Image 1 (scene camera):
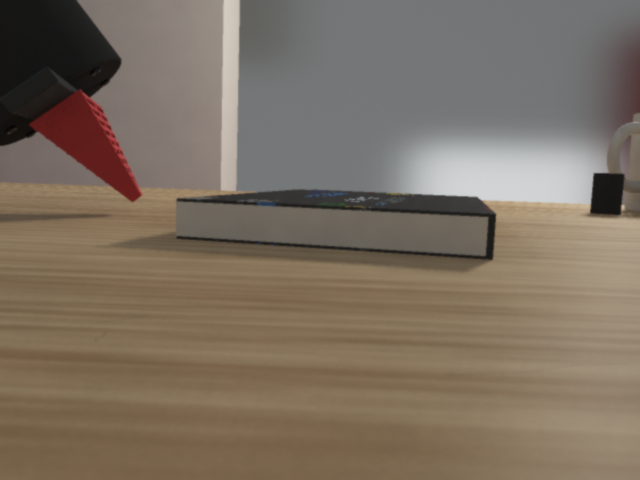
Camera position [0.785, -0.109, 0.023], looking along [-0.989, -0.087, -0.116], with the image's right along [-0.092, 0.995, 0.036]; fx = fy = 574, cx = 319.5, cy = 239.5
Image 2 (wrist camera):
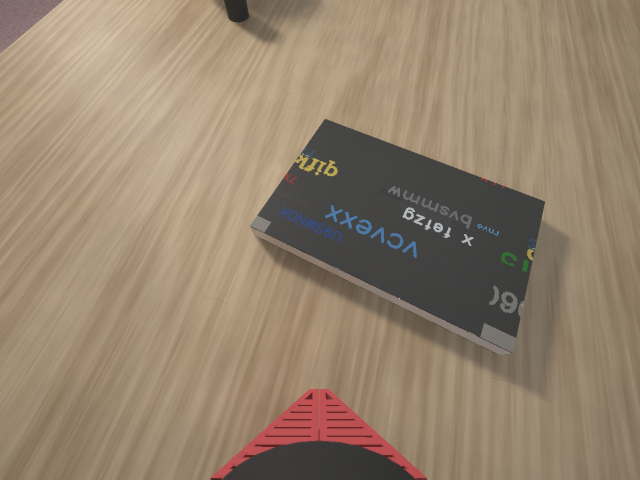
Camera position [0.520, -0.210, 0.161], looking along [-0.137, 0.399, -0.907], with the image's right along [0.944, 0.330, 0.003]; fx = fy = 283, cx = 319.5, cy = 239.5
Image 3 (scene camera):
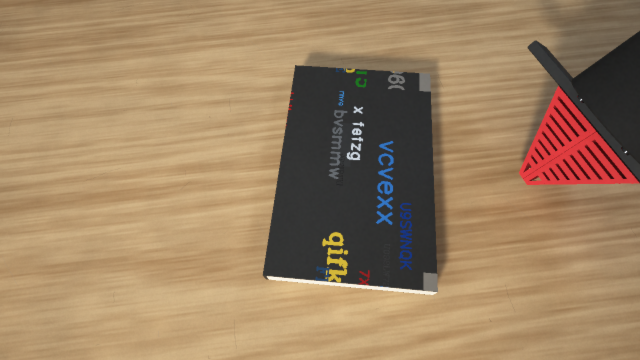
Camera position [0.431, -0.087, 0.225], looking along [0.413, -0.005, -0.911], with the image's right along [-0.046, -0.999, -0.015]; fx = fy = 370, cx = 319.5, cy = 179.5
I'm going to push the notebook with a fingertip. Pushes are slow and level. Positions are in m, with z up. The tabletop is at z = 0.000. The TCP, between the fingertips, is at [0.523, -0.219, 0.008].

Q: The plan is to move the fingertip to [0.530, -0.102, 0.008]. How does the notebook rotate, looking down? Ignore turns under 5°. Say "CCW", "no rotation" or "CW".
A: CW

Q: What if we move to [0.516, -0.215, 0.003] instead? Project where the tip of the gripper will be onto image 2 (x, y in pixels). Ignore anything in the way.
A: [309, 379]
